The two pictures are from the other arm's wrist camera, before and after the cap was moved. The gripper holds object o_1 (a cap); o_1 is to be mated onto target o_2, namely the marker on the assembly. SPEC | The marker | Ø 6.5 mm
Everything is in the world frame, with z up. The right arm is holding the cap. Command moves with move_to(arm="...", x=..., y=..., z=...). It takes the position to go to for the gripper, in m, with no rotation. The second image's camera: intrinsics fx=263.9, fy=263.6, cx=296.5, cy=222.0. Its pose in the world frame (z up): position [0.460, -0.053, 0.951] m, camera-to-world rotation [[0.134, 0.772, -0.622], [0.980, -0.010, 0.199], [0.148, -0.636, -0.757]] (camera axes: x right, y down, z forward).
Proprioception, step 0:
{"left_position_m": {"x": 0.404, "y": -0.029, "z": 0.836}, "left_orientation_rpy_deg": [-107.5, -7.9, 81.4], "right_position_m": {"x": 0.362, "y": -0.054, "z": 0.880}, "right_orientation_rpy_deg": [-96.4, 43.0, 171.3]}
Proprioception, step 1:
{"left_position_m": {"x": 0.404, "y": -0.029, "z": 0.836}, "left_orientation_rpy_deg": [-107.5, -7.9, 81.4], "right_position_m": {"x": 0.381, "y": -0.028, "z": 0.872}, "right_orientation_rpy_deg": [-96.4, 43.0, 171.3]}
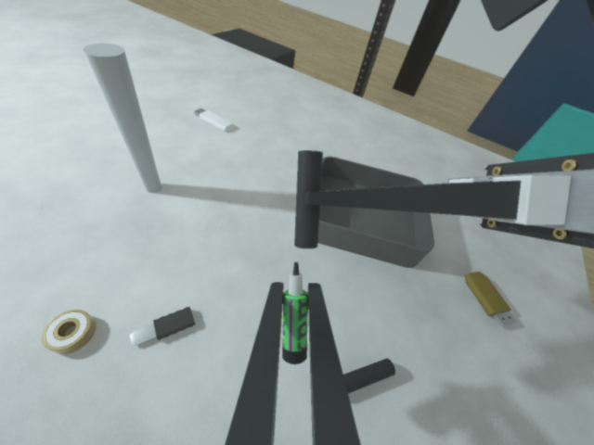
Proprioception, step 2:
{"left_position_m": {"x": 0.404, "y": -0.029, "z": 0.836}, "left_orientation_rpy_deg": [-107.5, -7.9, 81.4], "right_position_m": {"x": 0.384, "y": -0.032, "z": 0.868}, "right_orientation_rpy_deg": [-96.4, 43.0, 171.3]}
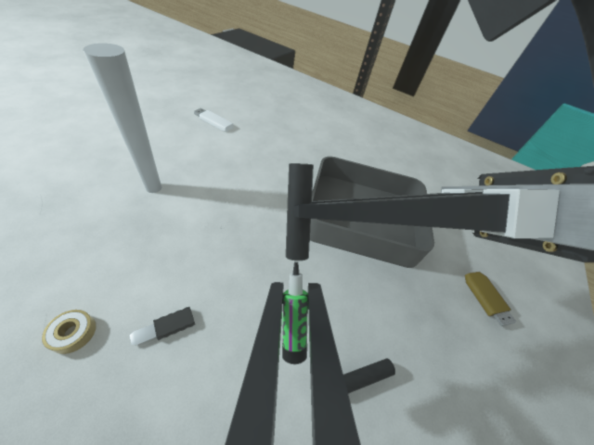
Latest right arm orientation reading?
[-96.4, 43.0, 171.3]
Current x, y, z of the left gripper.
{"x": 0.404, "y": -0.029, "z": 0.836}
